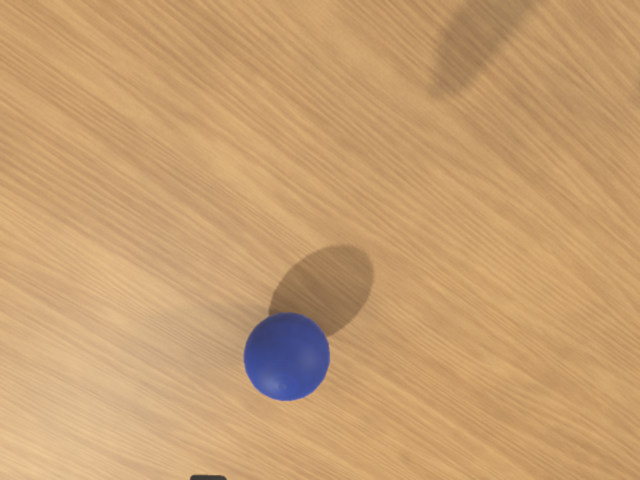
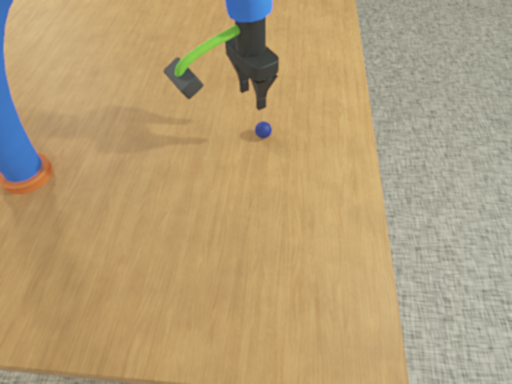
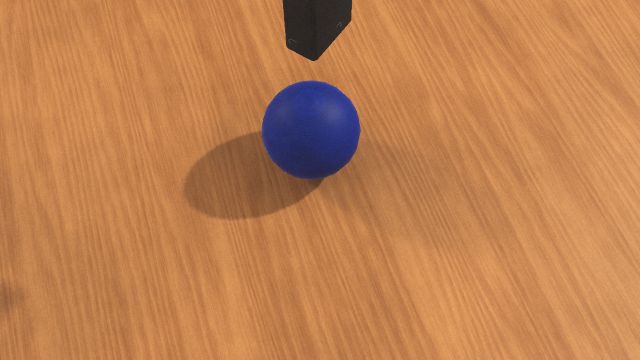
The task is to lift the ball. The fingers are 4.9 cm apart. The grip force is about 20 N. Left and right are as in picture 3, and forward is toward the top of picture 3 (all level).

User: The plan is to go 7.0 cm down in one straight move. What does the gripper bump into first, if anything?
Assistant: The ball
